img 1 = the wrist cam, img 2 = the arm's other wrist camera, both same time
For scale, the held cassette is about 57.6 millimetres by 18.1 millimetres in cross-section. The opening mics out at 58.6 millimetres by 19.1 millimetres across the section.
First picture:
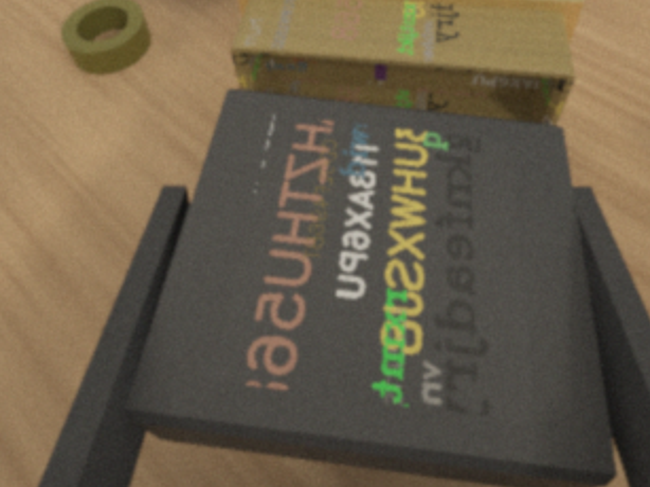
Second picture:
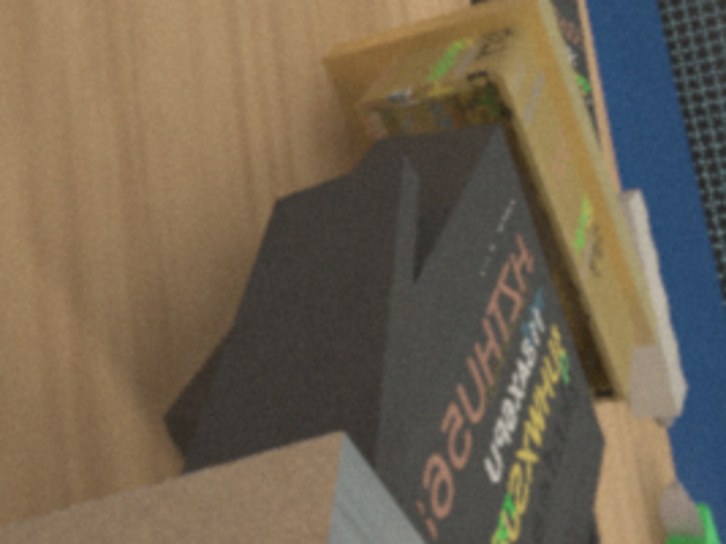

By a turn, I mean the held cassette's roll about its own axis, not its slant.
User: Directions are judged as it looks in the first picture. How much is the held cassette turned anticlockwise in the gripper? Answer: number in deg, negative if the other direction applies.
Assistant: -3

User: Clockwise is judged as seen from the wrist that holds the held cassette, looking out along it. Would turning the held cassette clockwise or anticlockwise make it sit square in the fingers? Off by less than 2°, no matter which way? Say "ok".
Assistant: anticlockwise

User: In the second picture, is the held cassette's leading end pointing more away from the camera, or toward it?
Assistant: away
